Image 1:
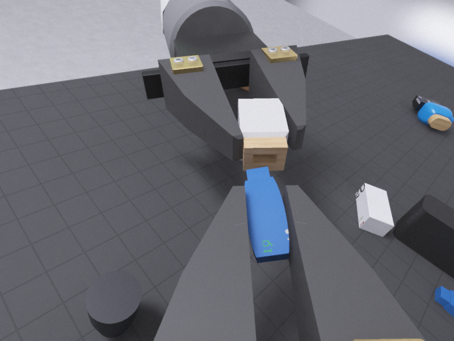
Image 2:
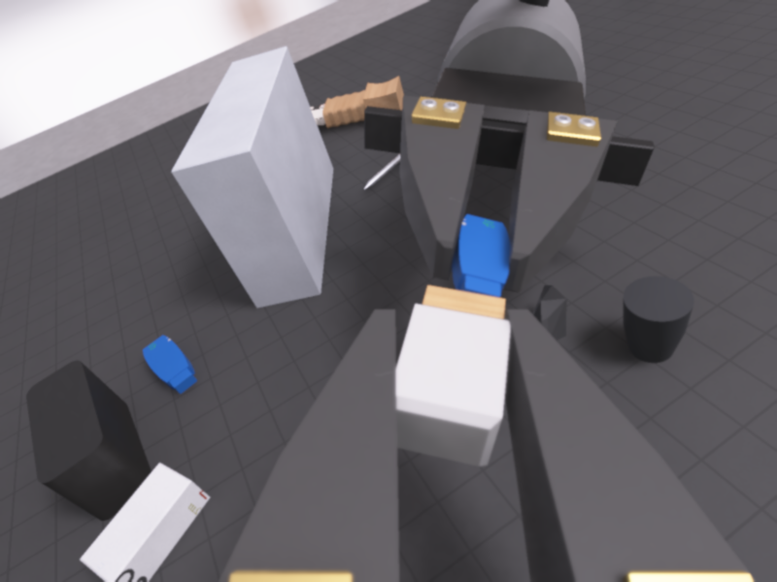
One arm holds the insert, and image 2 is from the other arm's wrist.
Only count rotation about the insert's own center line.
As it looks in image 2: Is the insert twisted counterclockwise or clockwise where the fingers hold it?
clockwise

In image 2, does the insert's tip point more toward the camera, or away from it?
toward
